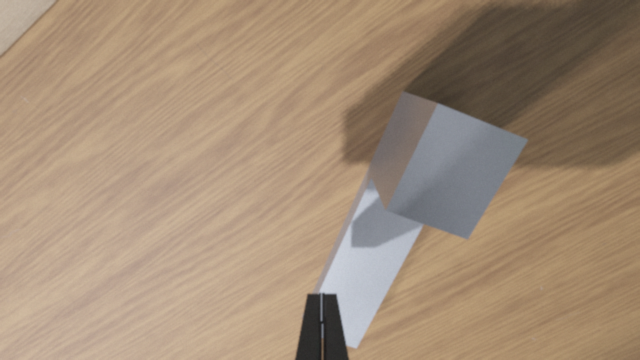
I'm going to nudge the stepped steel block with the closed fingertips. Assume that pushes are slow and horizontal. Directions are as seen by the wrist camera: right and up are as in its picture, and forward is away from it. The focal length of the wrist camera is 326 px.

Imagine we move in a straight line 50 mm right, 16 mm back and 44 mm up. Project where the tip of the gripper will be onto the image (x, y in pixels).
[463, 199]

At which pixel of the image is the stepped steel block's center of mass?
[400, 205]

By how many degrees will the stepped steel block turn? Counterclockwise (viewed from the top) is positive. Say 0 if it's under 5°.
0

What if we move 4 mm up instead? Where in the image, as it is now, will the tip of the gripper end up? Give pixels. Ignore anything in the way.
[321, 297]
